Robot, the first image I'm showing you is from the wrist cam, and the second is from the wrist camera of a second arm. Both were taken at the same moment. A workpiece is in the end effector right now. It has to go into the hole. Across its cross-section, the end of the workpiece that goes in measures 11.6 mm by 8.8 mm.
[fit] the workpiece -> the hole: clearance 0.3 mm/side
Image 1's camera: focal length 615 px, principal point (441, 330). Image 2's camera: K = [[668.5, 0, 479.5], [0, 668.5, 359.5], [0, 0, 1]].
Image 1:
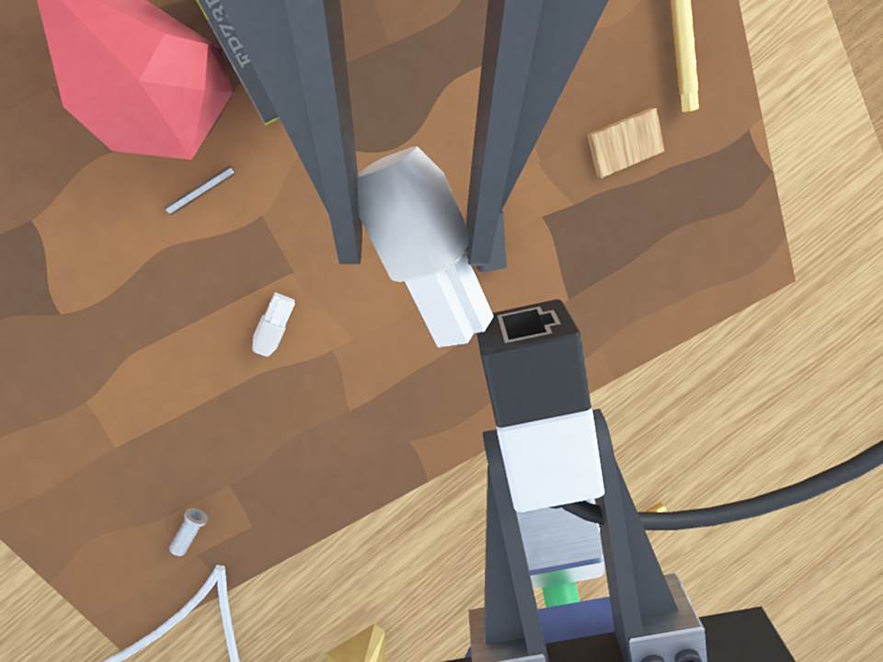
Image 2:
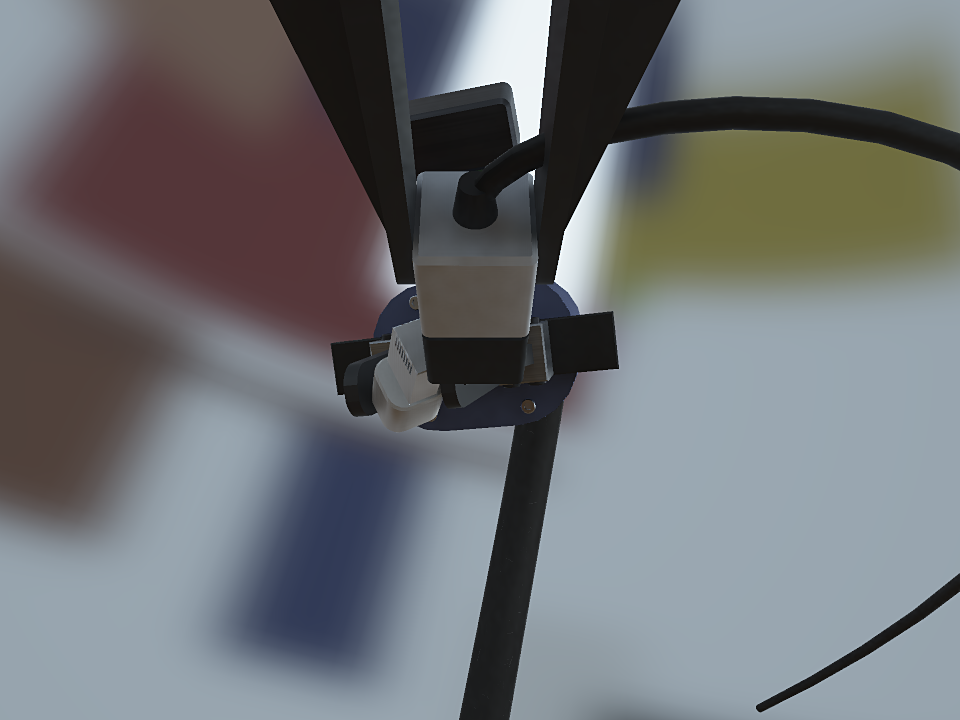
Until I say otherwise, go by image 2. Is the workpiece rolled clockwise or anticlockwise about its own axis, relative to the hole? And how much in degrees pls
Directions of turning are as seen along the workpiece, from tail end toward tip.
Clockwise, 28 deg
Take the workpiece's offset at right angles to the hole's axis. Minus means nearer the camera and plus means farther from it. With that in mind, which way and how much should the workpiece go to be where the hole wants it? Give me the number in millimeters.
-1.5 mm
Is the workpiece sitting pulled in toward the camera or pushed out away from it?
Pushed out away from the camera, 1.5 mm.
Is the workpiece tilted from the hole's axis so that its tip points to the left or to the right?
Right
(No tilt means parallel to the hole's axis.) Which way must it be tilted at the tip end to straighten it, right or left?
left
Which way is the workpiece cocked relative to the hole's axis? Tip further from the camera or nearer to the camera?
Nearer
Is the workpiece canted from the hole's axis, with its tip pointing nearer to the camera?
Yes
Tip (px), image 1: (464, 328)
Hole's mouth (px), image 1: (523, 324)
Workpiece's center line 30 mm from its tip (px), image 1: (397, 185)
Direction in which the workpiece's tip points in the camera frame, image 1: [0.40, 0.82, 0.41]
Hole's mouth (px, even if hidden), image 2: (475, 343)
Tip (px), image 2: (419, 345)
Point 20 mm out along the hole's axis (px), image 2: (475, 390)
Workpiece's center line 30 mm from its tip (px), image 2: (404, 404)
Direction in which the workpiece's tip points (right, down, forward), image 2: [0.20, -0.45, -0.87]
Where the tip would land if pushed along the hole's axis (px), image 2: (418, 340)
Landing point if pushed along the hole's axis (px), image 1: (466, 337)
